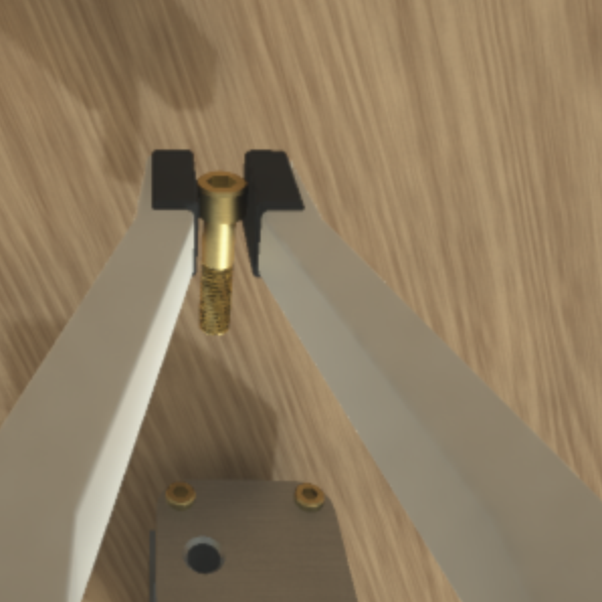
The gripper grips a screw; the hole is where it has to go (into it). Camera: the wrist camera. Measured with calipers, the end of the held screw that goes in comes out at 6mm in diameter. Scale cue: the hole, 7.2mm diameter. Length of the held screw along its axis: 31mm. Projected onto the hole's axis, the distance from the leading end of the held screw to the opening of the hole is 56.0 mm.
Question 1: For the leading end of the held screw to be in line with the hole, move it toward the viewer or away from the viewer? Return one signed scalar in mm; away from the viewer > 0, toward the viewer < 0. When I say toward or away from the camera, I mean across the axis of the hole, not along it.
-5
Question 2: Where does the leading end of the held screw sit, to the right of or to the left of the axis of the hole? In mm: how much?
0 mm
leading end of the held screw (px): (214, 326)
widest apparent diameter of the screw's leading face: 31 px
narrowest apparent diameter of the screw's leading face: 19 px
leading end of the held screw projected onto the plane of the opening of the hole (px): (203, 534)
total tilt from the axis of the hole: 0.0 degrees
